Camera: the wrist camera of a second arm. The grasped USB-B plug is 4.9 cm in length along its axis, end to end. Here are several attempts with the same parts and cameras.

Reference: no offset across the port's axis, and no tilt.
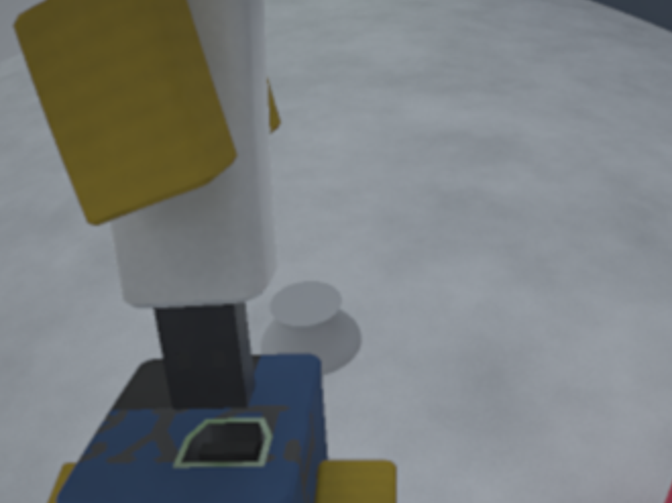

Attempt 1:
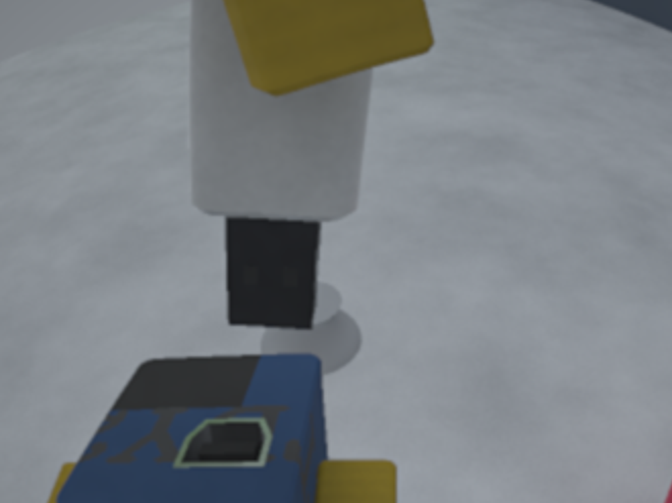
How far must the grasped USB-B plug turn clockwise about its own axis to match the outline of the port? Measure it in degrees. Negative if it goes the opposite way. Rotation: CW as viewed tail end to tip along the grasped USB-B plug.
2

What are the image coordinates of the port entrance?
(226, 441)

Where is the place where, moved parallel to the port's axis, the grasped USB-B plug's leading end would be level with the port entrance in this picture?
(288, 439)

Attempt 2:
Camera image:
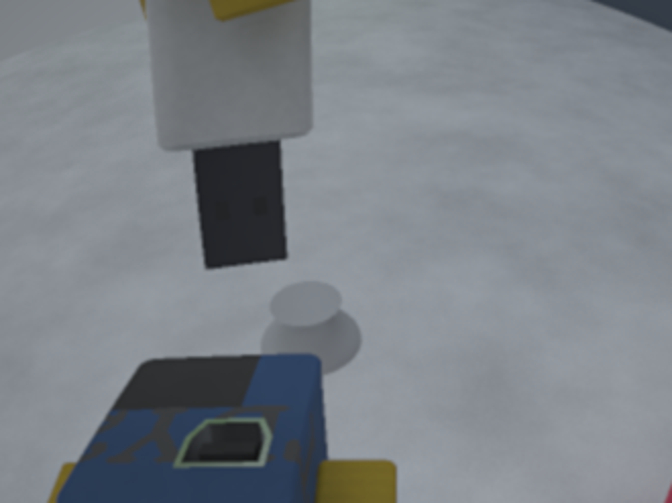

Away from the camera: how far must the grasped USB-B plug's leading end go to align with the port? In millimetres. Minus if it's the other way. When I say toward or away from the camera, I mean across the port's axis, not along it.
-2.6

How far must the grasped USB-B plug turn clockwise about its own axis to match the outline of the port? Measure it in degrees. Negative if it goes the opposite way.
15

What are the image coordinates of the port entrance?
(226, 441)

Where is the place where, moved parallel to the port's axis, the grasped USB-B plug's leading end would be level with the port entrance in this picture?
(264, 423)

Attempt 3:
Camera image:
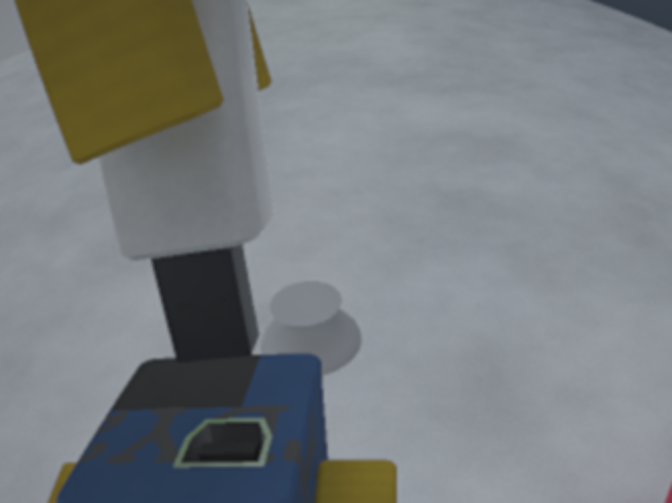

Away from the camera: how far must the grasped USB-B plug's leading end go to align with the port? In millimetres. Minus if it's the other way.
-2.0

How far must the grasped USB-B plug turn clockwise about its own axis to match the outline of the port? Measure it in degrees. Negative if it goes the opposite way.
0

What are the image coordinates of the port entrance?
(226, 441)

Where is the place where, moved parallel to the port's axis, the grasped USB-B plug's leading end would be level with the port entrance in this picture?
(235, 430)

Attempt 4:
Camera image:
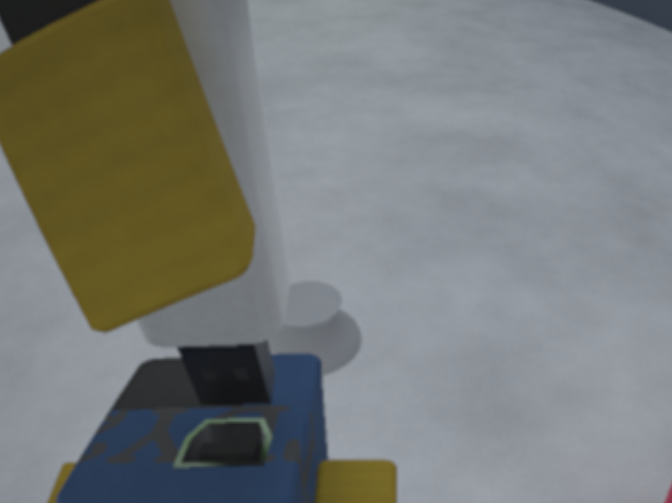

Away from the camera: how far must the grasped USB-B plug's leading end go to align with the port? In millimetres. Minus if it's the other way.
-4.7

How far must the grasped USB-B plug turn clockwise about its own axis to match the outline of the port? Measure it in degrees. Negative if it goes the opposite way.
0

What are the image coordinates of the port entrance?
(226, 441)

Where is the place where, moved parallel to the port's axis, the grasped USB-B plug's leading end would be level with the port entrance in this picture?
(246, 416)

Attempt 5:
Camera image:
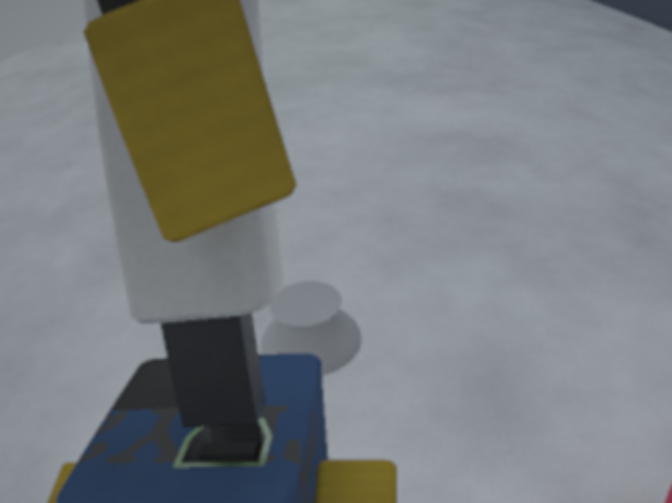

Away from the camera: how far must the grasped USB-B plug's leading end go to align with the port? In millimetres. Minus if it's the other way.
1.3

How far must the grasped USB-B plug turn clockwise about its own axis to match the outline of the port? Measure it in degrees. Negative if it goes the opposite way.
-1

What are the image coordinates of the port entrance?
(226, 441)

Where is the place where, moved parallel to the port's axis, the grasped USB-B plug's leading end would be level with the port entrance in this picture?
(234, 446)
